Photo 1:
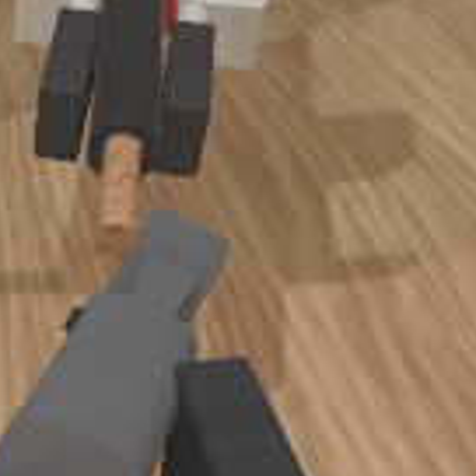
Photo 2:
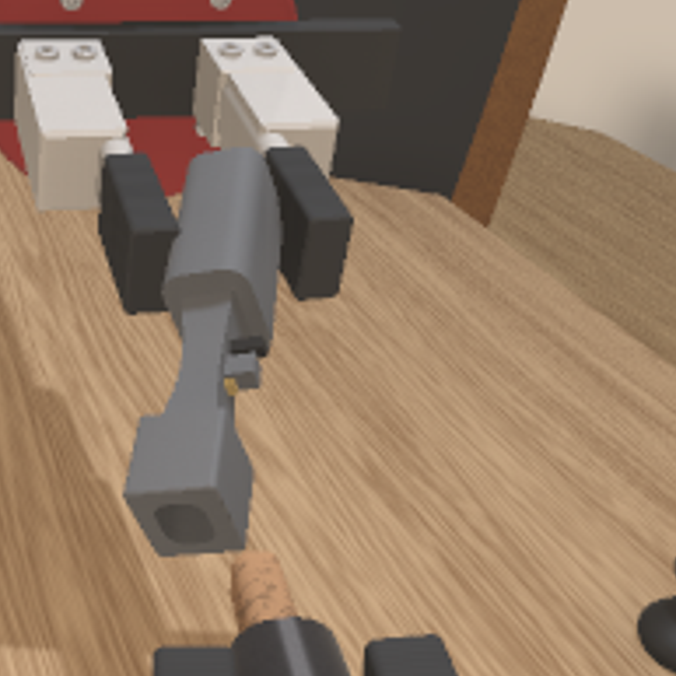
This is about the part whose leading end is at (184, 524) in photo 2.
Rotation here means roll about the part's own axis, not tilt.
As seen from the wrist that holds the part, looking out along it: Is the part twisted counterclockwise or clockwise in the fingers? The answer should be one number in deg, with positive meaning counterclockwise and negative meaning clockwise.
-26
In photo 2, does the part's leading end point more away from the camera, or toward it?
toward
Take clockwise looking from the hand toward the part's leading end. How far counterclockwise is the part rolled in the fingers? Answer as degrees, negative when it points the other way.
-26
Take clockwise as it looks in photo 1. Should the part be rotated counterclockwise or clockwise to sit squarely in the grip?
counterclockwise
